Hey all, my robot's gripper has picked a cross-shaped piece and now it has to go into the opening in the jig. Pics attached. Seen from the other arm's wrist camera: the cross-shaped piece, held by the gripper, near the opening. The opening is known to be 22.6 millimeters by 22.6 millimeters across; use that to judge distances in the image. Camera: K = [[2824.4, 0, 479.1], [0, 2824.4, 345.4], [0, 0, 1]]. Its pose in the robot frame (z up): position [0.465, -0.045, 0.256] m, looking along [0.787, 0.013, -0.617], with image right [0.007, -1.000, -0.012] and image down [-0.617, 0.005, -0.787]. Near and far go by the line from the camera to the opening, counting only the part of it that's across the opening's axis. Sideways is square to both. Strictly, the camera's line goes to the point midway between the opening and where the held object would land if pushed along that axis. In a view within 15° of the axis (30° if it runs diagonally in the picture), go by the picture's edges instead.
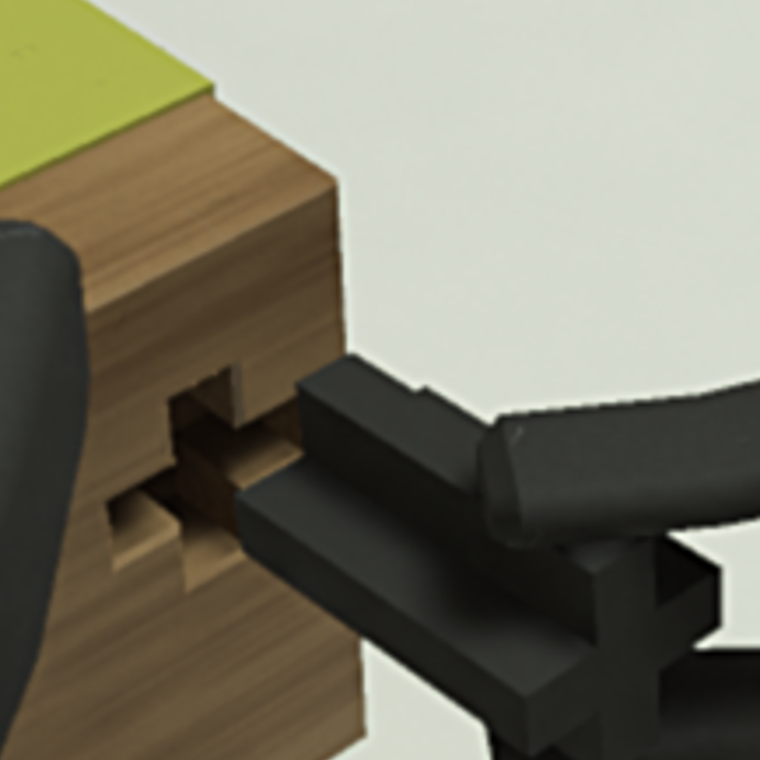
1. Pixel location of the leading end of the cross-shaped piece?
x=335, y=467
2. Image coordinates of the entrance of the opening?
x=211, y=478
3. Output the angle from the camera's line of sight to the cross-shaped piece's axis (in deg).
49
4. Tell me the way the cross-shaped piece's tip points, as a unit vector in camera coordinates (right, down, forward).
[-0.67, -0.39, 0.64]
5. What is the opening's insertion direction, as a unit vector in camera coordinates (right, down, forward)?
[-0.67, -0.45, 0.59]
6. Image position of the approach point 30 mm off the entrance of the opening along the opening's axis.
x=422, y=642
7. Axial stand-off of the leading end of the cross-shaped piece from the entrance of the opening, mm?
18.6 mm
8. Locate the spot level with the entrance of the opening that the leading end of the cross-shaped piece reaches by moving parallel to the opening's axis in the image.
x=204, y=369
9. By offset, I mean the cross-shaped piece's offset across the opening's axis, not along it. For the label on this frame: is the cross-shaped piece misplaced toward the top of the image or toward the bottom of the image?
Top
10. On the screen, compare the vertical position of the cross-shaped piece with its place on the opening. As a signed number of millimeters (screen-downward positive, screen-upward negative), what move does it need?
+7.6 mm
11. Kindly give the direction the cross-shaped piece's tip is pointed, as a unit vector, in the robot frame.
[0.74, 0.67, -0.08]
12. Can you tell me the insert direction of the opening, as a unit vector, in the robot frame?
[0.74, 0.68, 0.00]
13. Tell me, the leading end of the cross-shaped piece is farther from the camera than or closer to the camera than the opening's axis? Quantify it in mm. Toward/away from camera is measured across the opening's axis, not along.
10.5 mm closer
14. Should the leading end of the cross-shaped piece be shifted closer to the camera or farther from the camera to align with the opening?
farther
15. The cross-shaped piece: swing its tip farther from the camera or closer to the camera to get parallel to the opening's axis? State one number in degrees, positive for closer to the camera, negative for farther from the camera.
+4
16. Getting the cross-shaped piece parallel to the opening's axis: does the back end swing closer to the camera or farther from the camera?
farther
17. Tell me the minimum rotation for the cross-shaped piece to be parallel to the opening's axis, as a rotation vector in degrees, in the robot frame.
[3, -3, 0]
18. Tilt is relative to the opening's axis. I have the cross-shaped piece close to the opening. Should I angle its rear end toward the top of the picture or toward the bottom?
Bottom
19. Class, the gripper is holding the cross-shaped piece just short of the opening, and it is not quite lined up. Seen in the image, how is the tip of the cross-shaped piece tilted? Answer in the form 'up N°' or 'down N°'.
down 2°
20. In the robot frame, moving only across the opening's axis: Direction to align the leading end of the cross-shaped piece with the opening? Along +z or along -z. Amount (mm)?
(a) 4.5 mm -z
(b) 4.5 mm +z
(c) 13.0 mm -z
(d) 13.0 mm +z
c
